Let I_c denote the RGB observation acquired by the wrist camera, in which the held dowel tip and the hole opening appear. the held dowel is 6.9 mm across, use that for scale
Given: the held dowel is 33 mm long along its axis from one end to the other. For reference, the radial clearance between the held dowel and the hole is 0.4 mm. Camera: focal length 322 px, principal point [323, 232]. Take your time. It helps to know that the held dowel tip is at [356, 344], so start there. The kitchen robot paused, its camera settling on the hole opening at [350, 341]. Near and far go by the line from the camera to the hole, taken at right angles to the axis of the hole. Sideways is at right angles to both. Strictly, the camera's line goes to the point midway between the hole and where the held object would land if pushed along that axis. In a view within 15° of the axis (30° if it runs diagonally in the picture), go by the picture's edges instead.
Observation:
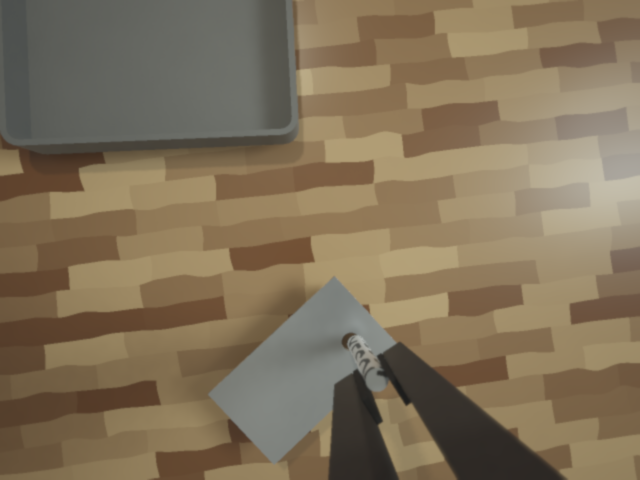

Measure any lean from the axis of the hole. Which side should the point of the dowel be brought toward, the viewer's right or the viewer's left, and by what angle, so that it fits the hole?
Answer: The viewer's right, 3°

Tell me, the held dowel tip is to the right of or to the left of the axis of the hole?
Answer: right

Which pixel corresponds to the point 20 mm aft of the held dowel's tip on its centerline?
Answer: [367, 362]

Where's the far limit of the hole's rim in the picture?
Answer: [354, 350]

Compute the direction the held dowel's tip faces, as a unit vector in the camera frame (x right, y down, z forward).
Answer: [-0.08, 0.03, 1.00]

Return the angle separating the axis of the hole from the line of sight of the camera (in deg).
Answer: 19 degrees

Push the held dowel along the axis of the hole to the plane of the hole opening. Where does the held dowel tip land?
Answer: [354, 339]
